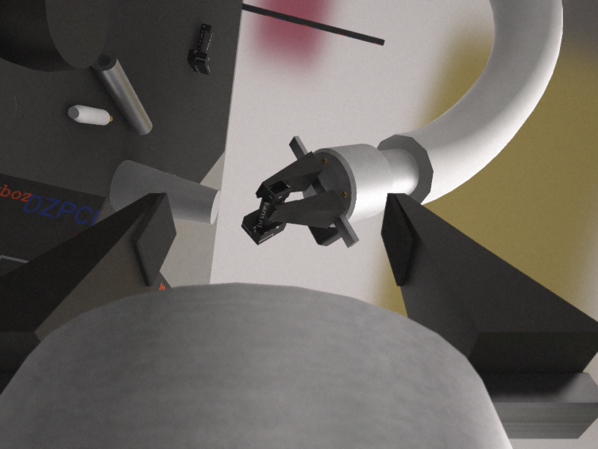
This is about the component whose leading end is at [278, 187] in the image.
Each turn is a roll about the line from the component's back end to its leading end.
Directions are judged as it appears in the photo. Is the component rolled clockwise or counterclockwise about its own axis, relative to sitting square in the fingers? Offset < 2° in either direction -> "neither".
counterclockwise

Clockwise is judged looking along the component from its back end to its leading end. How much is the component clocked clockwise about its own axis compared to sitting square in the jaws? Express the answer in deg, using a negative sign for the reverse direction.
12
